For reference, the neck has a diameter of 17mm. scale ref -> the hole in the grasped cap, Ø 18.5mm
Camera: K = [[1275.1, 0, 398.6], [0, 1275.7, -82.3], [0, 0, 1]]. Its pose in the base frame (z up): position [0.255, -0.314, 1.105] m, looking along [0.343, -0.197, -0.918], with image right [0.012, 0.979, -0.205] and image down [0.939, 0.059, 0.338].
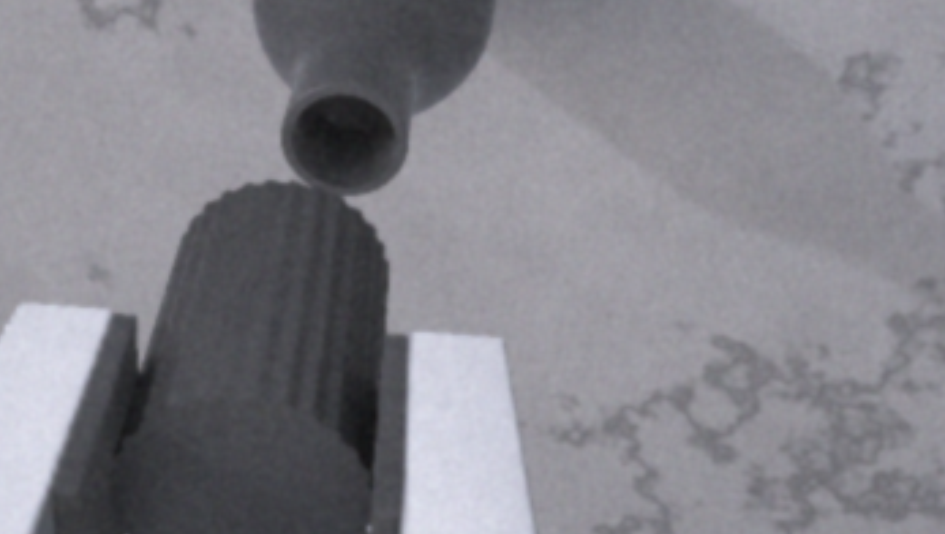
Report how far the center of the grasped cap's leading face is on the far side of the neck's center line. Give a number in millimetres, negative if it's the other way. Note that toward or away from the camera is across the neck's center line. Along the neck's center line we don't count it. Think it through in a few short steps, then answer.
Leading end at (283, 270), neck at (343, 141)
Gap along the axis ≈ 31.8 mm
Pushed straight on, it lands at (320, 123)
Its miss has a component of 12.6 px towards the camera
Scale that way ≈ 6.69 px/mm
Offset = 12.6 / 6.69 = 1.9 mm
=> -1.9

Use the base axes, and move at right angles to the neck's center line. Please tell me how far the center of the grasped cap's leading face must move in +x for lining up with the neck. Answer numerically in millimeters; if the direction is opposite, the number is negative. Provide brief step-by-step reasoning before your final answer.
Move right ≈ 3.5 mm, along [0.23, 0.96, -0.14]
Move away from the camera ≈ 1.9 mm, along [0.97, -0.23, 0.03]
x: 3.5 × 0.23 + 1.9 × 0.97 = 2.6 mm
=> 2.6

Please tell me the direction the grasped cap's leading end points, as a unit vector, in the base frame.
[-0.04, -0.17, -0.98]

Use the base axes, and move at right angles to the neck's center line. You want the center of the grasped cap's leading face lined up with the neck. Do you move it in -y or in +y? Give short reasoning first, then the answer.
Move right ≈ 3.5 mm, along [0.23, 0.96, -0.14]
Move away from the camera ≈ 1.9 mm, along [0.97, -0.23, 0.03]
y: 3.5 × 0.96 + 1.9 × -0.23 = 2.9 mm
=> +y

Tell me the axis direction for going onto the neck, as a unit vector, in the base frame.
[0.00, -0.14, -0.99]

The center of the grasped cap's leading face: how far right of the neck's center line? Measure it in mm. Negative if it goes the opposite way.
-3.5

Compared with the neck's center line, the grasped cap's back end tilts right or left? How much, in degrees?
Right, 2°

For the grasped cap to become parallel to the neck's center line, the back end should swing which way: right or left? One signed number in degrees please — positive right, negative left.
-2
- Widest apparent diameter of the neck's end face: 129 px
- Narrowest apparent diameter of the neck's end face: 112 px
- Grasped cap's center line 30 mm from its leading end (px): (242, 492)
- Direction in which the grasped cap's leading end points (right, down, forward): [0.03, -0.38, 0.93]
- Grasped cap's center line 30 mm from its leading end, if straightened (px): (229, 481)
